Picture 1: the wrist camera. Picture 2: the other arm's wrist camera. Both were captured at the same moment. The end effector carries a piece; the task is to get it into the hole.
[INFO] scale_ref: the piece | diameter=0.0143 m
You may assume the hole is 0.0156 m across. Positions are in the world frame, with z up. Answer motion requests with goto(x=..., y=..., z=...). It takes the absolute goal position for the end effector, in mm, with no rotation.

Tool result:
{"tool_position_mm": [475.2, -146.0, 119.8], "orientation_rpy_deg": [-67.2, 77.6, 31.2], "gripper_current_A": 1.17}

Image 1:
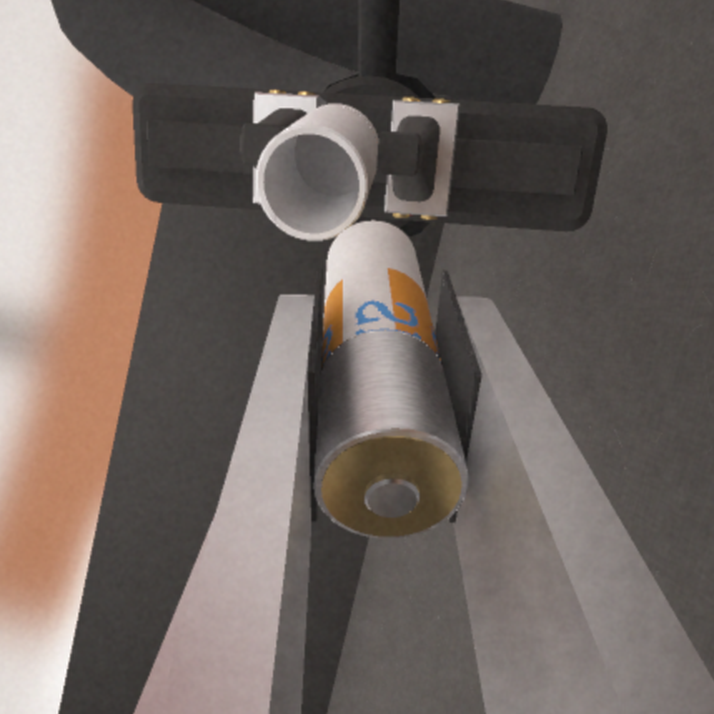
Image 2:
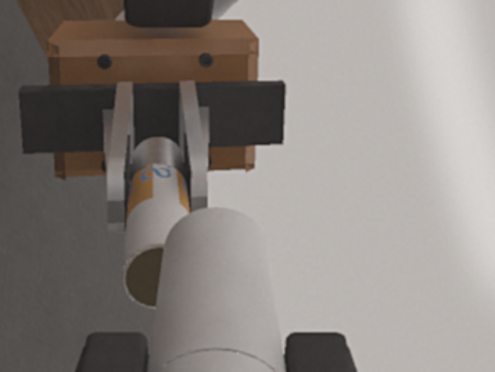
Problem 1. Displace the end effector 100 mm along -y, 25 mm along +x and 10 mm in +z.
goto(x=500.2, y=-246.0, z=129.8)
